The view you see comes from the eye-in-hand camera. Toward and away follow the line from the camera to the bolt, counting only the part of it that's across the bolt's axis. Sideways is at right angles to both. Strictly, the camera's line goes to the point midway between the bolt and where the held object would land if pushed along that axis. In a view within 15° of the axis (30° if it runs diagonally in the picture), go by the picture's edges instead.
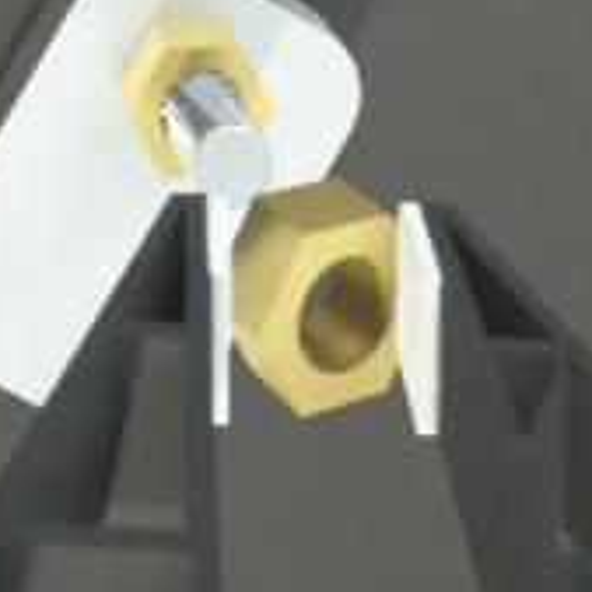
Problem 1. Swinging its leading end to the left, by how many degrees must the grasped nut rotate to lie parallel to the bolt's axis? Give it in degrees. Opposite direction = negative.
-16.2

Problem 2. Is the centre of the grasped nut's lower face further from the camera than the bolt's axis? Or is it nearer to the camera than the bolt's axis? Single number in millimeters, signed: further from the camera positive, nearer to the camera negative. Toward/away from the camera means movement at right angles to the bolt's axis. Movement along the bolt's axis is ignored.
-3.2

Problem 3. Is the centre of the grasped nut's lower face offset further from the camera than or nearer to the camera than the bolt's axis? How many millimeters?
nearer, 3.2 mm
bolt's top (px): [231, 168]
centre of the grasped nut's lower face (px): [292, 268]
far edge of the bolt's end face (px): [250, 205]
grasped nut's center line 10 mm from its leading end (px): [345, 313]
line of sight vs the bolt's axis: 28.9°
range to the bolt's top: 21.7 cm
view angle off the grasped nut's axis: 43.1°
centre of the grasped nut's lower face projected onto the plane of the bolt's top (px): [227, 144]
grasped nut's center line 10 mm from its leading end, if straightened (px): [318, 319]
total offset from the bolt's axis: 3.3 mm
